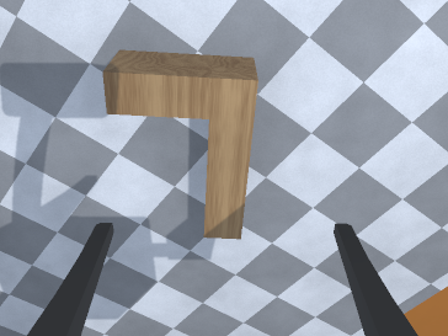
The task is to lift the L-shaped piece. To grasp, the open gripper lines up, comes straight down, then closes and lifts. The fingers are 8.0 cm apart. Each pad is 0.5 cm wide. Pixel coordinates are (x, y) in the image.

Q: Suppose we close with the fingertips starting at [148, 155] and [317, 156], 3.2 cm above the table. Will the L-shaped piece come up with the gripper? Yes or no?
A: No
